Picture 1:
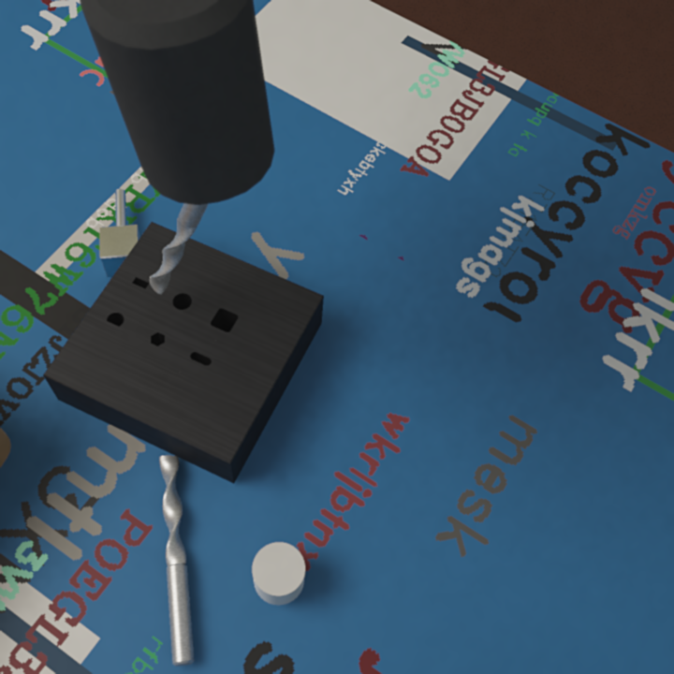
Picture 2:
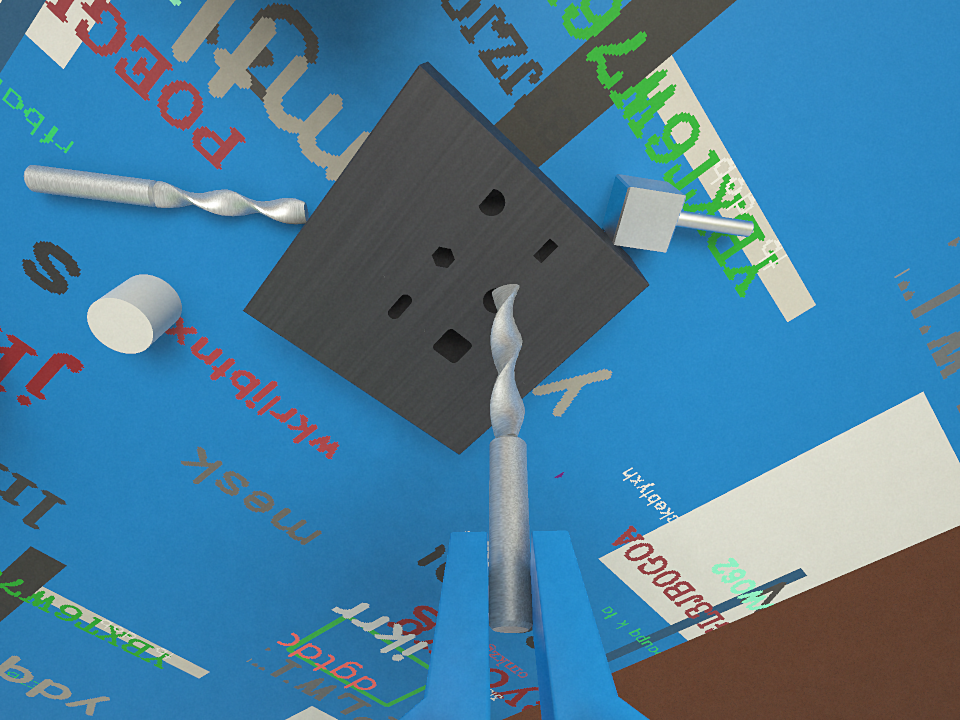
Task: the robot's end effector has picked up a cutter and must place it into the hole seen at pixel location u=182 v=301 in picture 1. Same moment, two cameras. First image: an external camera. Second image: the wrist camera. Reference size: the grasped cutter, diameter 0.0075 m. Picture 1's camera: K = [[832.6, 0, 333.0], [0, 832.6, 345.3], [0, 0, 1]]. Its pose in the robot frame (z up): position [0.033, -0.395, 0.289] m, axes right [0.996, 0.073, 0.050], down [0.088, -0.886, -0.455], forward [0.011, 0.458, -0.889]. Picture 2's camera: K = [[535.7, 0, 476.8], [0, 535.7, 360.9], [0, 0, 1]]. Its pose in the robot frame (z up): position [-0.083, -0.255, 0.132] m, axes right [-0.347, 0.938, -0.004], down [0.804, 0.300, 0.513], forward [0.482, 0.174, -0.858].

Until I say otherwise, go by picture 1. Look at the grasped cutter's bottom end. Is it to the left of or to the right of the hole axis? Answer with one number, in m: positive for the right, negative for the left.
-0.009
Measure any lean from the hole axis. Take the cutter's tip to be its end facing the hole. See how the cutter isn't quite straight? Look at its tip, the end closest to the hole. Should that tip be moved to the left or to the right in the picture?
Right
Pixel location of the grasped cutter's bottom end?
(156, 286)
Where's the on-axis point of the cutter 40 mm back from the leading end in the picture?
(186, 225)
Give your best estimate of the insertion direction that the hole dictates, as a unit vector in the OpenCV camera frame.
[-0.05, 0.45, 0.89]
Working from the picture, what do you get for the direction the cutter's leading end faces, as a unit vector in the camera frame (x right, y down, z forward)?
[-0.43, 0.49, 0.76]
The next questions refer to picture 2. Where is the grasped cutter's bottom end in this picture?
(505, 289)
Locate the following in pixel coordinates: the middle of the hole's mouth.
(496, 301)
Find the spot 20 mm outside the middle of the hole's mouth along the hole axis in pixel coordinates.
(498, 334)
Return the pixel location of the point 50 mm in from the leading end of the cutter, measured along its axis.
(508, 475)
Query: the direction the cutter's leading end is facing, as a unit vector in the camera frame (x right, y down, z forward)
[0.02, -0.81, 0.59]
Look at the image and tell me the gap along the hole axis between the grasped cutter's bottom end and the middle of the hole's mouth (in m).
0.012 m
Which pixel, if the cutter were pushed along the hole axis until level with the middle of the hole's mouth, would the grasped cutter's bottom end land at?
(503, 272)
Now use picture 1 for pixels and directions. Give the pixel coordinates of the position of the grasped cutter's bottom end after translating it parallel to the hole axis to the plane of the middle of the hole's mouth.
(160, 302)
